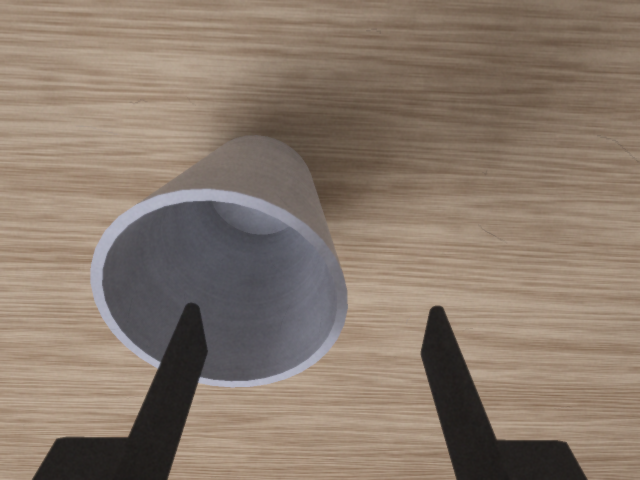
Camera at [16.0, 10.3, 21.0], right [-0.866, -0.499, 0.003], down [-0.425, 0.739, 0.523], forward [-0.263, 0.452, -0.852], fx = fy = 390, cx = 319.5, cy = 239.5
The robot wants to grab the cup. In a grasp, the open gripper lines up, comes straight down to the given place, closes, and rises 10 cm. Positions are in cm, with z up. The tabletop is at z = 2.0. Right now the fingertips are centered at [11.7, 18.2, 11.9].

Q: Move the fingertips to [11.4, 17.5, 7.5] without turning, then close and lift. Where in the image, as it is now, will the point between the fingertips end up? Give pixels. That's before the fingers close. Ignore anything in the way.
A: [328, 245]

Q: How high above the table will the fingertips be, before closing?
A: 5.5 cm

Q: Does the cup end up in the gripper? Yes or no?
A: Yes

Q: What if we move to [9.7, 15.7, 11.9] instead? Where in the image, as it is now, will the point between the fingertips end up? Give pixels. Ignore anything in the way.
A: [410, 301]

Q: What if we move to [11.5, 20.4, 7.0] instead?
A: [294, 285]

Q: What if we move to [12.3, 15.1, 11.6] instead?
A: [348, 246]

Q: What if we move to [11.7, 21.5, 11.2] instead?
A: [270, 373]
